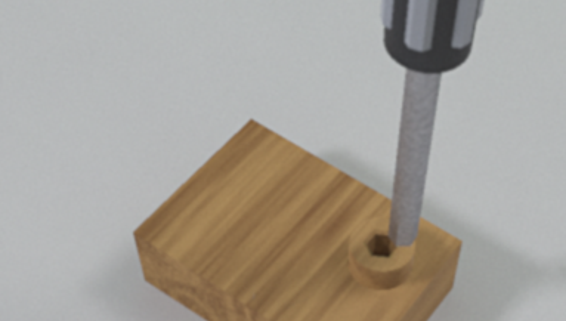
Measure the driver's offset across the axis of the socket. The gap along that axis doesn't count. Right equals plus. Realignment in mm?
-5.1 mm

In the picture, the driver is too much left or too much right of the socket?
Too much right

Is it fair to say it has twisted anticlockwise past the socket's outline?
Yes

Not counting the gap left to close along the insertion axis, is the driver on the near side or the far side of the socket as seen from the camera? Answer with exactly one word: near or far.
near

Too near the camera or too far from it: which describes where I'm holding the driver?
Too near the camera.
